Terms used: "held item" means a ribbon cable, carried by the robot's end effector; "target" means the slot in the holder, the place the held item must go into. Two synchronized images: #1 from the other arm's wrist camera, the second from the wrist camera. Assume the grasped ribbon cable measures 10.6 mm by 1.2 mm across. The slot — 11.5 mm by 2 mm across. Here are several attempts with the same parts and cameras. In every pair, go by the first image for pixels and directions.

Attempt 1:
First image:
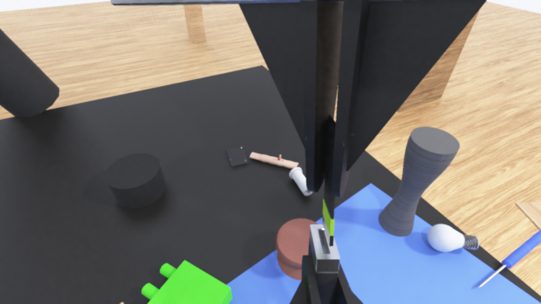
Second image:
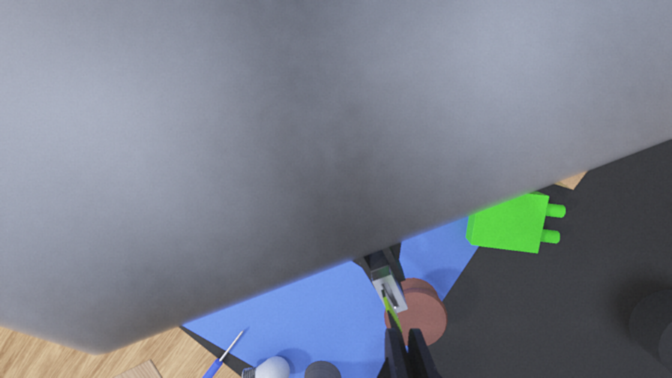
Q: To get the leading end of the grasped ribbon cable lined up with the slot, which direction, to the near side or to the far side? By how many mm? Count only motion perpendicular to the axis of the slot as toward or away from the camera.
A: 1.2 mm to the far side
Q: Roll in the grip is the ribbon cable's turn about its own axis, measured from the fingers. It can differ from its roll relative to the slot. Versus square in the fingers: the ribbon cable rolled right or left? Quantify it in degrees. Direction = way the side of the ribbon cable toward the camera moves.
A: 26.0° right
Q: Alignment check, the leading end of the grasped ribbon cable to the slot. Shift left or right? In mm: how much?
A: 0.9 mm left
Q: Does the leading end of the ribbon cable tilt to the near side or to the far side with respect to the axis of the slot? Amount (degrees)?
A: 1.4° to the far side

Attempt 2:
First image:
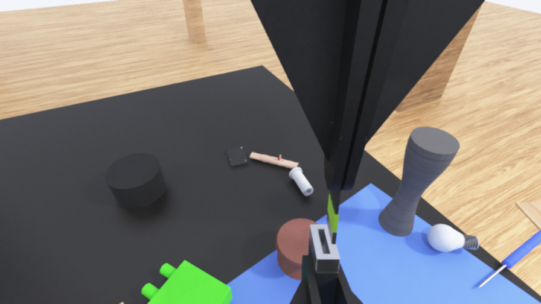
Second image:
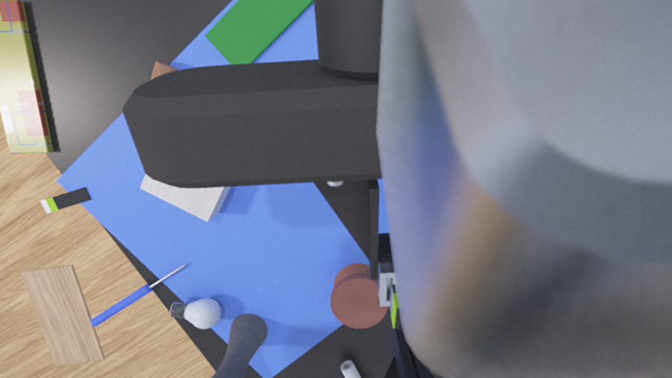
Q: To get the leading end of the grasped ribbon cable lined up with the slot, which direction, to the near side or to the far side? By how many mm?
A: 5.7 mm to the far side
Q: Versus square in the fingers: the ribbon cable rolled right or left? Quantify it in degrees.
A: 0.0°
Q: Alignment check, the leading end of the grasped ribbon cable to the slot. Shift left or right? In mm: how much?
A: 1.8 mm left
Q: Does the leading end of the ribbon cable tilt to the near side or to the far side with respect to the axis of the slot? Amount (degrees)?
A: 0.0°

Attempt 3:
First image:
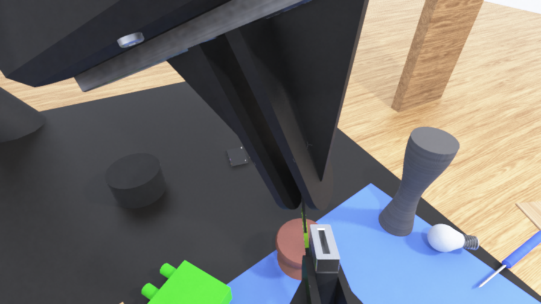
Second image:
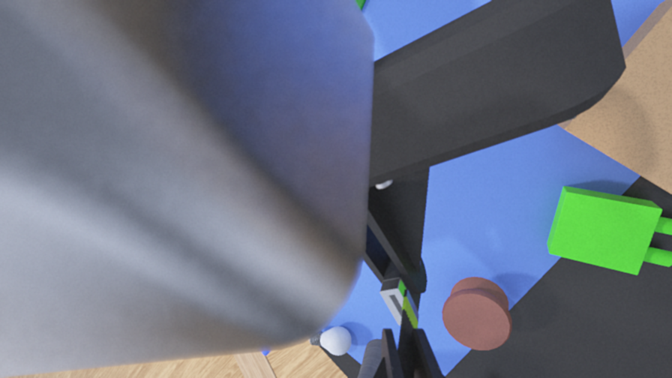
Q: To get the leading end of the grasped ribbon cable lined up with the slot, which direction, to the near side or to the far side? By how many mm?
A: 3.4 mm to the far side
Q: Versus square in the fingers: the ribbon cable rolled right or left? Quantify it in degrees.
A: 24.4° right
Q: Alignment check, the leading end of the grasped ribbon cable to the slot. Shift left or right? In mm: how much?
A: 5.5 mm right
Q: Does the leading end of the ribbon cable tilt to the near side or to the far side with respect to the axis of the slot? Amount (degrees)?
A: 7.1° to the far side

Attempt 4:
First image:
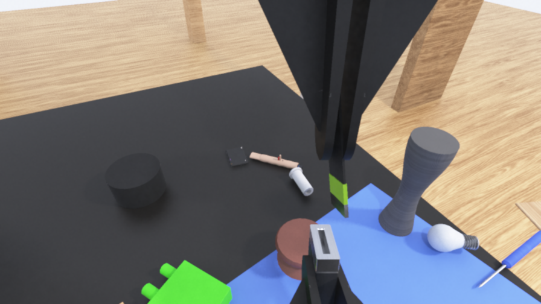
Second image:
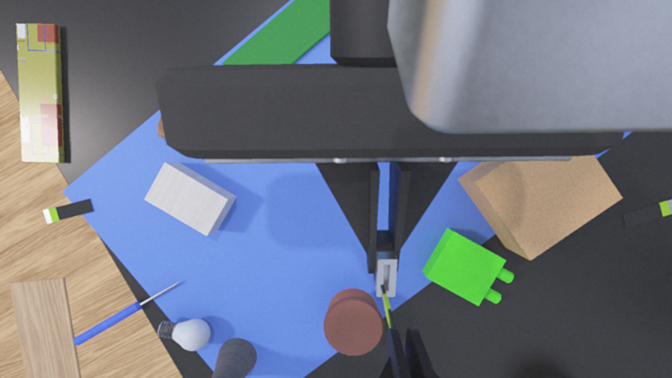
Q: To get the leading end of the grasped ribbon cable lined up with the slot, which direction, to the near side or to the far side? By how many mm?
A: 2.4 mm to the far side
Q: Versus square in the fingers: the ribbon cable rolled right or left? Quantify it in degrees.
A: 9.2° right
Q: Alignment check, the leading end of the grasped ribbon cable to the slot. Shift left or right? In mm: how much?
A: 3.7 mm left
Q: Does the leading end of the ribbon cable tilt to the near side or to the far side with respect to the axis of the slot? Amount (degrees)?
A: 7.8° to the near side

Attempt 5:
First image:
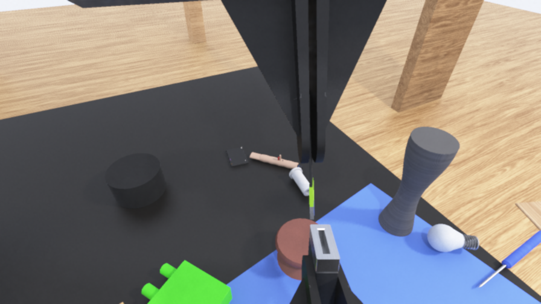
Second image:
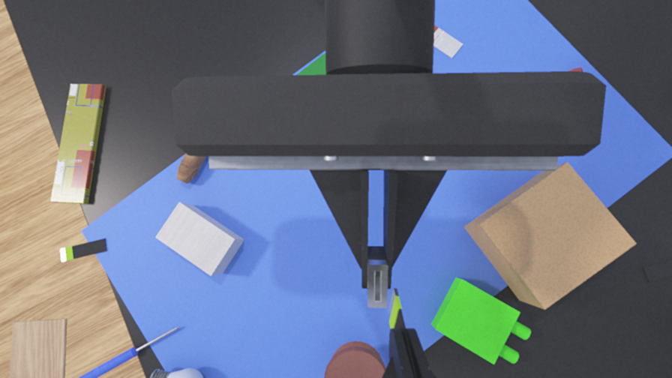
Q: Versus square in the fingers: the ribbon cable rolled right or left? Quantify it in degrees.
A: 8.6° left
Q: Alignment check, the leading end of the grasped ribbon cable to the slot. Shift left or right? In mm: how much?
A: 4.4 mm right
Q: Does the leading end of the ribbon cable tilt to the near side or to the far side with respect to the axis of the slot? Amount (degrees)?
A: 12.9° to the near side
